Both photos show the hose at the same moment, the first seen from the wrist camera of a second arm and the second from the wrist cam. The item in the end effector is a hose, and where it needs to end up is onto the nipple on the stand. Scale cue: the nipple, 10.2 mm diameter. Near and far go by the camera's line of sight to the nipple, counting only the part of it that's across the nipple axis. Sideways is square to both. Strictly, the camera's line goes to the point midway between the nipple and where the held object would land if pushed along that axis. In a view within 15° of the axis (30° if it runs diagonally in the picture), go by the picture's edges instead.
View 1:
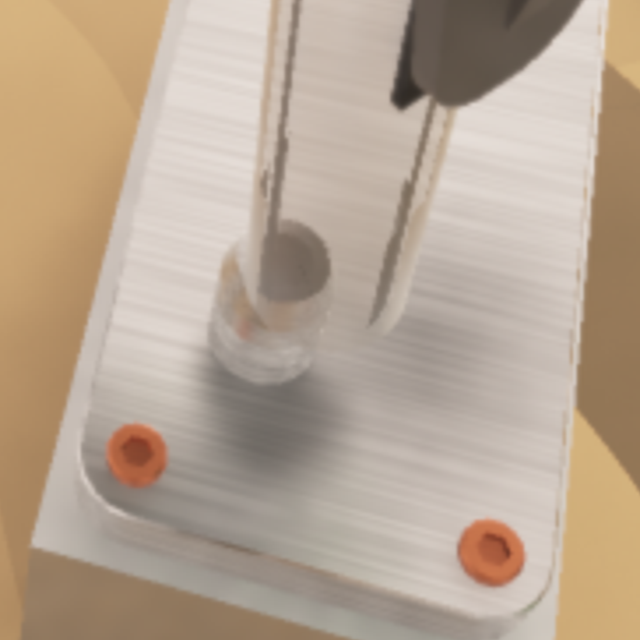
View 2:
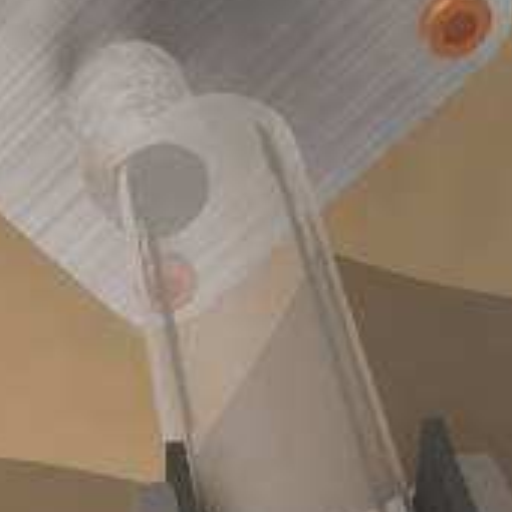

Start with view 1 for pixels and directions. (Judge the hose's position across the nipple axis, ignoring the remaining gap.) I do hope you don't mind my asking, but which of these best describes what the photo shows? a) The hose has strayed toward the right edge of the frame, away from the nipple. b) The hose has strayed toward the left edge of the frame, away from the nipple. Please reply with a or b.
a
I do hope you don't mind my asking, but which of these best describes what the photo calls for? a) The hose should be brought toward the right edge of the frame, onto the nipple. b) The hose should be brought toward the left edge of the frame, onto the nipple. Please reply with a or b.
b
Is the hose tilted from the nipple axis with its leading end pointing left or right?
Right
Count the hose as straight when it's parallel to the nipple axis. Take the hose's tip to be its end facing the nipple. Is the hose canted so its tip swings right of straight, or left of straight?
Right
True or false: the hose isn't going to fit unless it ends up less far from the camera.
False
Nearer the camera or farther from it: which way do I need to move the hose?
Farther from it.
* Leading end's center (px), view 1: (325, 279)
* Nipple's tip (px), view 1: (283, 259)
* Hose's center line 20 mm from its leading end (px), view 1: (346, 159)
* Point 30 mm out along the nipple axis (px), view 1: (338, 77)
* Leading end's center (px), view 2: (207, 176)
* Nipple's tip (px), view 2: (158, 192)
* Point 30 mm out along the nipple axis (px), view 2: (236, 414)
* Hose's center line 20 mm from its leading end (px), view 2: (245, 326)
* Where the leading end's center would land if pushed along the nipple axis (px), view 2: (205, 170)
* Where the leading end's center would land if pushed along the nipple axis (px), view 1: (323, 284)
